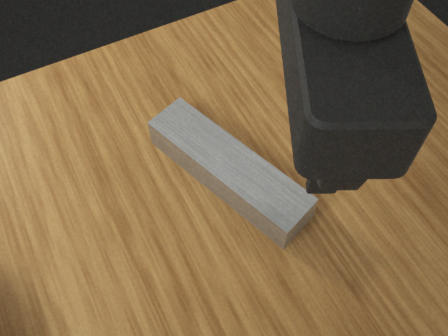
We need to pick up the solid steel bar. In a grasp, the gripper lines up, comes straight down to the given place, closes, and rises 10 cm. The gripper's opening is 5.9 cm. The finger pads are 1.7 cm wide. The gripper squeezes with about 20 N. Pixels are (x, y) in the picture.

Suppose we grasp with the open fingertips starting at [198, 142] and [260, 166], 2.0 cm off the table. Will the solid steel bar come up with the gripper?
No.
